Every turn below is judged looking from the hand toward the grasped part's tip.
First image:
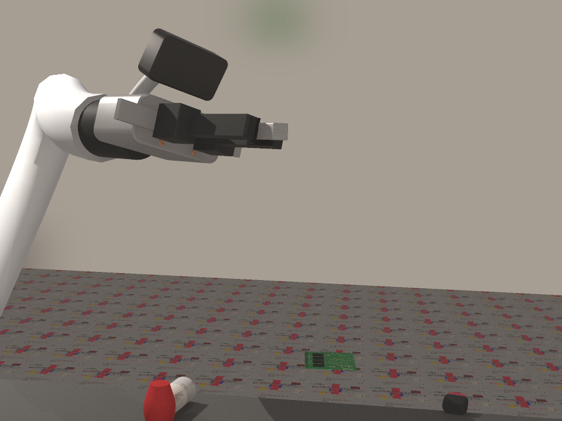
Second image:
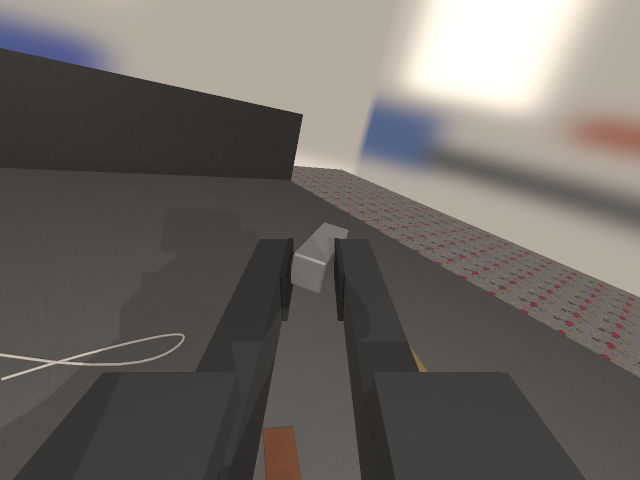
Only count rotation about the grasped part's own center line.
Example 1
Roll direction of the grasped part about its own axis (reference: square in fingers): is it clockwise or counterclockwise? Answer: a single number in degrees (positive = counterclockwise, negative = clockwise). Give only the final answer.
-13

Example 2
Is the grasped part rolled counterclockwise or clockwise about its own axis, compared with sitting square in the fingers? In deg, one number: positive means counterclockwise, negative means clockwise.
-13
